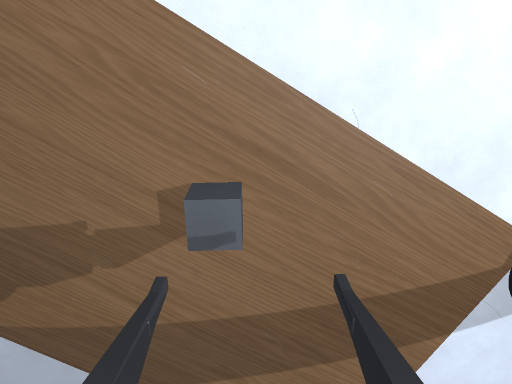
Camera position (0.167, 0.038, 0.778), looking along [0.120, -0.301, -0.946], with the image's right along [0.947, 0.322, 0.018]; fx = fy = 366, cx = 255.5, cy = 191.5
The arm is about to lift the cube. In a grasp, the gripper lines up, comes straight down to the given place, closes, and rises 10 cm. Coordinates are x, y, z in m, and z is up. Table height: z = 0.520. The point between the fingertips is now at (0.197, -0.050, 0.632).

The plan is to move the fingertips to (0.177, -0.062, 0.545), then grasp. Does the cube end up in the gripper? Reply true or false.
true

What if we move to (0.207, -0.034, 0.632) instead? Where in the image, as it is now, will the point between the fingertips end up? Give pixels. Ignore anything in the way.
(283, 257)

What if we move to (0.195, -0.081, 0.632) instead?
(225, 332)

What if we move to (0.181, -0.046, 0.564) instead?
(229, 208)

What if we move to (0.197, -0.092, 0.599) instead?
(228, 308)

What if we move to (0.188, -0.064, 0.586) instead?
(229, 251)

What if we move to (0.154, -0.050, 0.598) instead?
(174, 224)

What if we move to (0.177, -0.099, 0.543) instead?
(202, 260)

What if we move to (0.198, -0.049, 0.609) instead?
(253, 255)
